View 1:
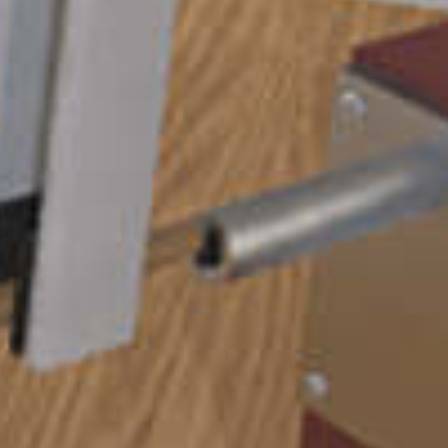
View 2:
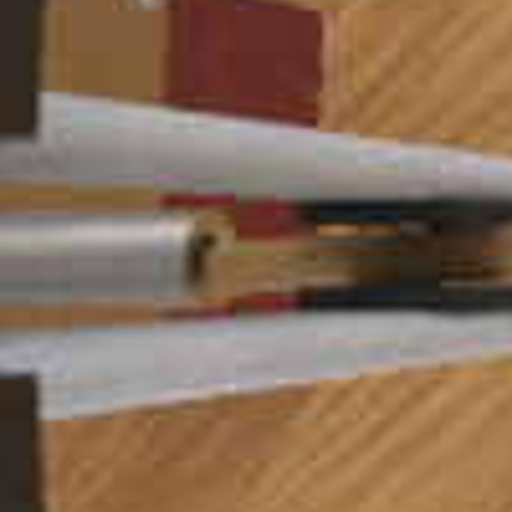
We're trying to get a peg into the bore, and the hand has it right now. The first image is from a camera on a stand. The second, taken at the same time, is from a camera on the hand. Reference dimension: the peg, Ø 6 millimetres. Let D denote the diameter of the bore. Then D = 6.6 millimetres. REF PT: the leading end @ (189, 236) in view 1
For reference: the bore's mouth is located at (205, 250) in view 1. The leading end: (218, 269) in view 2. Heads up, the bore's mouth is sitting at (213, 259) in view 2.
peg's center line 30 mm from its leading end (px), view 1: (47, 288)
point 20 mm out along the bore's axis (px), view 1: (109, 283)
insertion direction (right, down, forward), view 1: [0.69, -0.12, 0.72]
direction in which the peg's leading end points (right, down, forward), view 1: [0.65, -0.12, 0.75]
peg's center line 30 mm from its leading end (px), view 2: (437, 255)
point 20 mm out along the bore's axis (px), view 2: (351, 260)
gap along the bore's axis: 3 mm
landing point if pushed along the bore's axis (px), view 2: (199, 269)
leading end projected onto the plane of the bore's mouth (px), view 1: (202, 232)
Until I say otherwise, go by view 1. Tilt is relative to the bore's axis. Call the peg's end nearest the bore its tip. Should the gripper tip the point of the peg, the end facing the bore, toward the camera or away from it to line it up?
Toward the camera
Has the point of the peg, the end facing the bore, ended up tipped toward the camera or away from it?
Away from it
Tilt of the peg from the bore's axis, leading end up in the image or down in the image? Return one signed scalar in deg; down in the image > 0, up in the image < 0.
-1
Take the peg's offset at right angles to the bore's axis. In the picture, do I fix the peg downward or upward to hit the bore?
Fix it downward in the picture.
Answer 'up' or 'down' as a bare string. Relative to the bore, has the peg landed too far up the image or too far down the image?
up
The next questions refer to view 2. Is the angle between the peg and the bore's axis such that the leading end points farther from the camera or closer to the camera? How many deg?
farther, 1 deg
